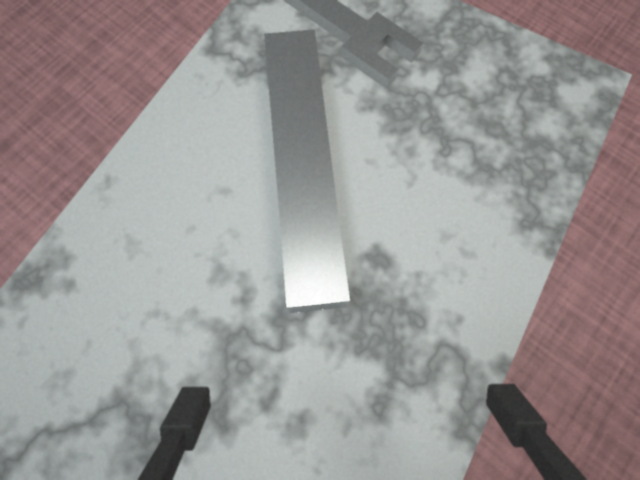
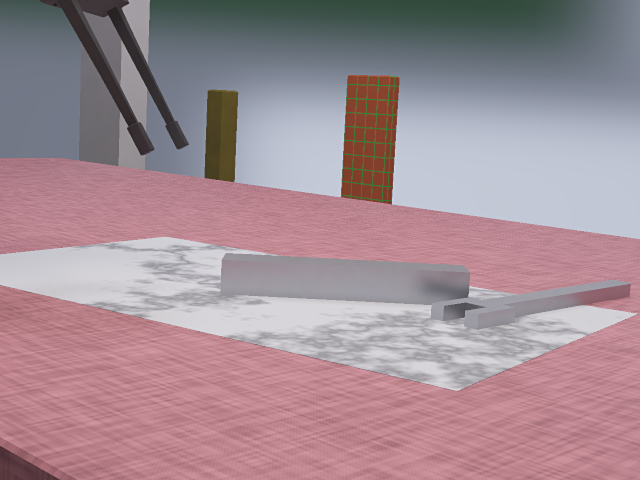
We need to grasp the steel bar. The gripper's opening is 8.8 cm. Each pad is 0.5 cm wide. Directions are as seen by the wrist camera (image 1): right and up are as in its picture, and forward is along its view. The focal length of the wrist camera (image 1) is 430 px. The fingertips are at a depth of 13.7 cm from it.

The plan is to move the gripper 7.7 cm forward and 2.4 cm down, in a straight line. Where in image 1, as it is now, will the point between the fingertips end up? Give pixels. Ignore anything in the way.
[337, 387]

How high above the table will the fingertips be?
1.7 cm

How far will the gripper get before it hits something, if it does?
All the way
